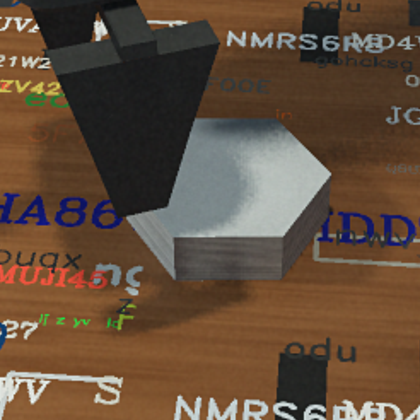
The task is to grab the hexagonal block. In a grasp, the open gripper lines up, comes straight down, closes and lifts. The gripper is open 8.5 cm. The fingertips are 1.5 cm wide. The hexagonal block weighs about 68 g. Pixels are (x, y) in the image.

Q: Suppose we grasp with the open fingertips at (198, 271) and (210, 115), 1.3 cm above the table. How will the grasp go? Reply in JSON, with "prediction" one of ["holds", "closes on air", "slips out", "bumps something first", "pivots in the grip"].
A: {"prediction": "holds"}
